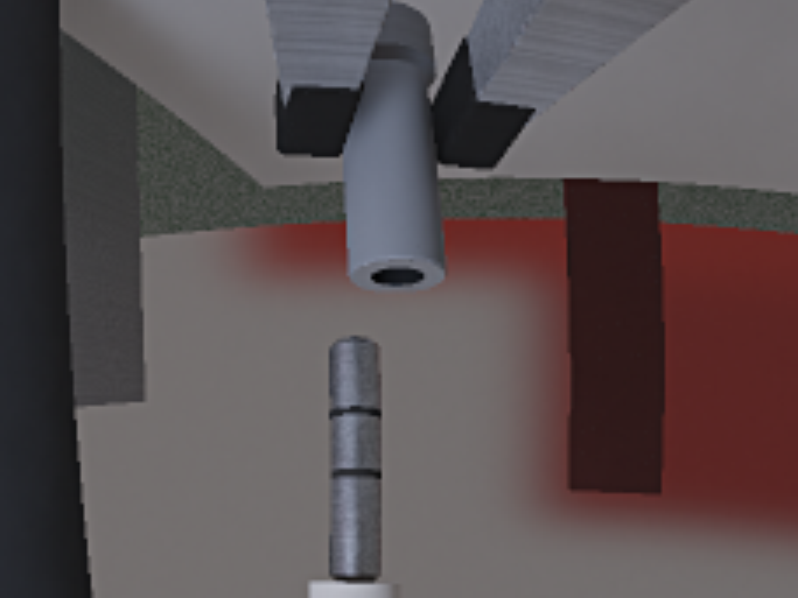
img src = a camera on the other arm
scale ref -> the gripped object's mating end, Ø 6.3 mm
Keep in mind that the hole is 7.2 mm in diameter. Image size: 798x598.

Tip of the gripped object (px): (354, 341)
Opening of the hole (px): (397, 276)
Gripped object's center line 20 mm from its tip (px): (355, 500)
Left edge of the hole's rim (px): (371, 277)
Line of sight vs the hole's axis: 69°
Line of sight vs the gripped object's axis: 74°
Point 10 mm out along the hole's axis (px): (401, 348)
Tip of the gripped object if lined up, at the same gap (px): (401, 349)
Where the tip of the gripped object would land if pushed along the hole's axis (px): (351, 266)
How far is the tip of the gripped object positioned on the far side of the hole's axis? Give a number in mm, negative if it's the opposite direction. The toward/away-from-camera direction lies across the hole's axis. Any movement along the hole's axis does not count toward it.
-4.3
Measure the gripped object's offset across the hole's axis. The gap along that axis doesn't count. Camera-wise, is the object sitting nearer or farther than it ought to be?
nearer
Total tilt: 1°
